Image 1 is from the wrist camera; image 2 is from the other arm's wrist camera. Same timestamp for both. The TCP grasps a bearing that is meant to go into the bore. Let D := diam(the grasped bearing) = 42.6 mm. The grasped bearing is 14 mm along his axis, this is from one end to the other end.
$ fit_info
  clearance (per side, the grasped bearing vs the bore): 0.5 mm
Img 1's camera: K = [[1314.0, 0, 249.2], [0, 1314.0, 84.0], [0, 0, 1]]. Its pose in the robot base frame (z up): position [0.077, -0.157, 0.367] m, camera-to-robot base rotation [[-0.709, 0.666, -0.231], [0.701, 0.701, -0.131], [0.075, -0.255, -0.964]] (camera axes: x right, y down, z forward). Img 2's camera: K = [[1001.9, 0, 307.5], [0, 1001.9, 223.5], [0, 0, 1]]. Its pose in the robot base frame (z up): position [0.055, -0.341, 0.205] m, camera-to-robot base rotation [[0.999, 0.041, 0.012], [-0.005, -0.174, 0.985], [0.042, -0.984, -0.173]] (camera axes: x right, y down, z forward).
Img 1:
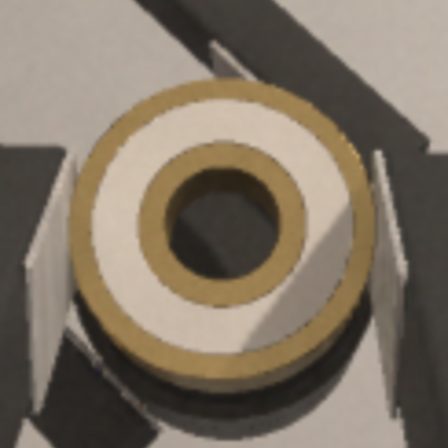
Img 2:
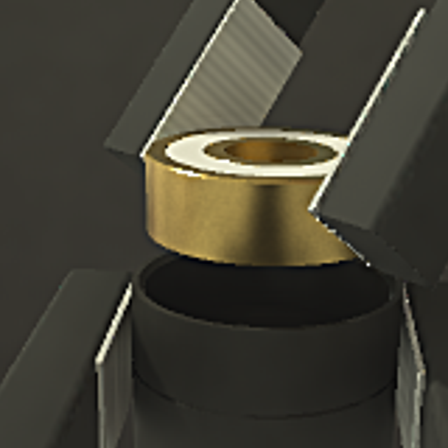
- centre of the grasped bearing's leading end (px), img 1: [224, 244]
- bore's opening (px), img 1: [225, 259]
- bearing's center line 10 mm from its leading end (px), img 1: [223, 228]
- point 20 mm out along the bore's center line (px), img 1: [222, 228]
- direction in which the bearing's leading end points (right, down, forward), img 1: [0.00, 0.34, 0.94]
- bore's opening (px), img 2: [268, 278]
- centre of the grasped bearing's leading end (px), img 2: [269, 226]
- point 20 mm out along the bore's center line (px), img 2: [270, 169]
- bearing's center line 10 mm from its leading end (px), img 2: [270, 171]
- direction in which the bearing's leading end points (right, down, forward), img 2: [-0.04, 0.96, 0.29]
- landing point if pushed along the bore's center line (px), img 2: [268, 278]
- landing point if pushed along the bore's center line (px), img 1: [225, 259]
